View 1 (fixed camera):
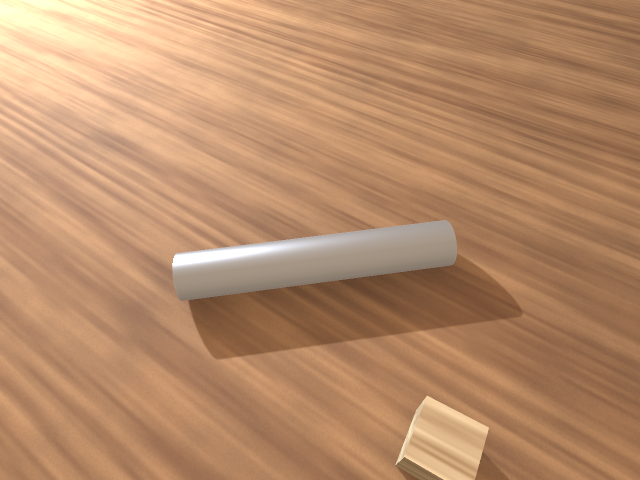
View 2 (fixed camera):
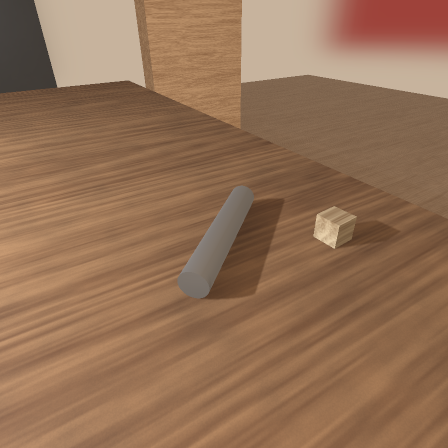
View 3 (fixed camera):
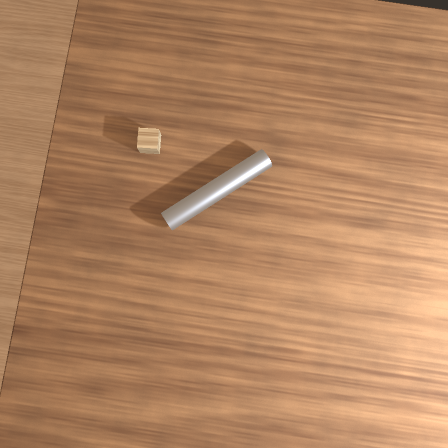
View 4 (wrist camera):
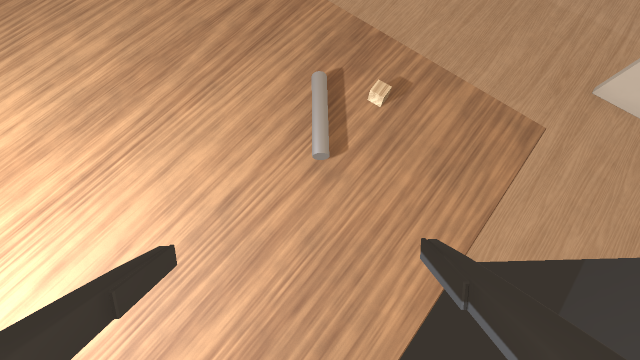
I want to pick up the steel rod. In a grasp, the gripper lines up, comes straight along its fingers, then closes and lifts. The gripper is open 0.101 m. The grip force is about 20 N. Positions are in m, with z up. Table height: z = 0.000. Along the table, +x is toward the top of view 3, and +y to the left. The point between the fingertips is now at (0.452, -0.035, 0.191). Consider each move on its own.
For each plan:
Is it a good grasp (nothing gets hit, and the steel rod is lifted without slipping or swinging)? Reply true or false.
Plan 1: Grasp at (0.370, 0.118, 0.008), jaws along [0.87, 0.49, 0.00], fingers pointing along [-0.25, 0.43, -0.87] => true
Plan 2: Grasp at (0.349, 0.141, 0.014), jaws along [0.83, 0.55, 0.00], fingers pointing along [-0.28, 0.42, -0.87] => true
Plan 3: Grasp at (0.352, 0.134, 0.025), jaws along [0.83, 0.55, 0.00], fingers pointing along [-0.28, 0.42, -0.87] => false
